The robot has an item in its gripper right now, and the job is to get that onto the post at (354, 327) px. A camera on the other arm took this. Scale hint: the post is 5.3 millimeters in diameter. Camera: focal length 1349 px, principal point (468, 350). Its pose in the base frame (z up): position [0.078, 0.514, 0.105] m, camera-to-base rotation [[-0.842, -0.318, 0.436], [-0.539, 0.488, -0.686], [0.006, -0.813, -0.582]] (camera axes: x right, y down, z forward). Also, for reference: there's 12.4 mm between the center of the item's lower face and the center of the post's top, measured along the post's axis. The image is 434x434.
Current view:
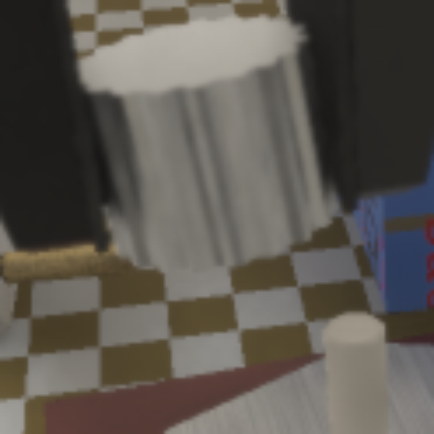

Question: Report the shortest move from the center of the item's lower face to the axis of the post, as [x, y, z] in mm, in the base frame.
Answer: [-6.1, -7.7, 0.0]
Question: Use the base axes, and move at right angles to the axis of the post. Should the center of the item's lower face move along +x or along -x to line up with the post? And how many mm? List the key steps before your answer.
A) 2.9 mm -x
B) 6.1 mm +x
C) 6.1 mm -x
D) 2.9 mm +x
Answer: Move right ≈ 9.7 mm, along [-0.75, -0.66, 0.00]
Move farther from the camera ≈ 1.8 mm, along [0.66, -0.75, 0.00]
x: 9.7 × -0.75 + 1.8 × 0.66 = -6.1 mm
=> C
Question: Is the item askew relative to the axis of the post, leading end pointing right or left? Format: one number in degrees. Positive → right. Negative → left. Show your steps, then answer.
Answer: Leading end at (227, 221)
10 mm back along its center line: (199, 100)
If it were straight, that would be at (214, 105)
The difference has a component of 15.0 px left
At about 13.51 px/mm, that's 15.0 / 13.51 = 1.1 mm
Its rear end leans asin(1.1 / 10) = 6° that way, so its leading end points right
=> 6
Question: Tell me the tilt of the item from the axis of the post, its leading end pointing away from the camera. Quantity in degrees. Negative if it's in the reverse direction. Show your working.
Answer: If it were straight, the item would be seen about 60° from end-on
It's seen about 68° from end-on
Its rear end leans 68 - 60 = 8° farther from the camera, so its leading end points closer to the camera
=> -8
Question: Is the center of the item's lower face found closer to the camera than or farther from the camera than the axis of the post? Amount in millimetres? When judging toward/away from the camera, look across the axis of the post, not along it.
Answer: closer, 1.8 mm
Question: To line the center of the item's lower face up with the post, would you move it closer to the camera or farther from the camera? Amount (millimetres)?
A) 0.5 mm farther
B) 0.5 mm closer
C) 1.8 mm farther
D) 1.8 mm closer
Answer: C
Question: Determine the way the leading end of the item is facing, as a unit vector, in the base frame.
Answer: [-0.16, 0.02, -0.99]
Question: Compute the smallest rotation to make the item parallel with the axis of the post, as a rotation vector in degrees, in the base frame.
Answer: [-1, -9, 0]
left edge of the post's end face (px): (323, 330)
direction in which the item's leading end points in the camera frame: [0.12, 0.86, 0.49]
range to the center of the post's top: 11.7 cm
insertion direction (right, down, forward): [-0.01, 0.81, 0.58]
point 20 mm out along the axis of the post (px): (343, 116)
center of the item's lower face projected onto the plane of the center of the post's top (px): (241, 348)
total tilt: 9°
